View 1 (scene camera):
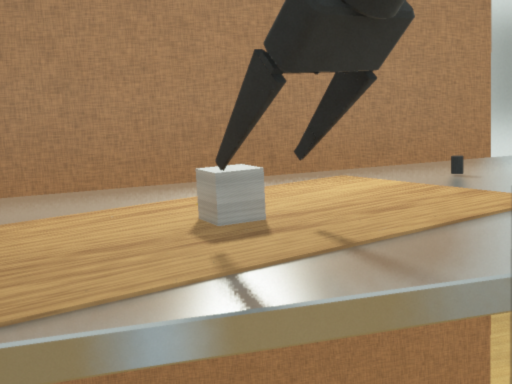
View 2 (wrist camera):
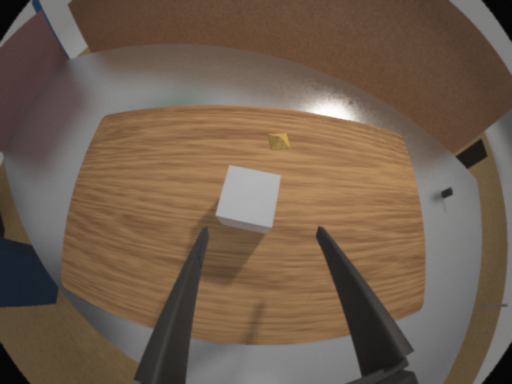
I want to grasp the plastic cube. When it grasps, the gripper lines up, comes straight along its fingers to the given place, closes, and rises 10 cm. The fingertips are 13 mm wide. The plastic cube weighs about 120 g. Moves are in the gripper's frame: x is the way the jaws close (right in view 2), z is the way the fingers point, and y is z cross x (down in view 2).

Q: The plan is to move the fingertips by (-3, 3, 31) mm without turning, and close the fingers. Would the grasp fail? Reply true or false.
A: false
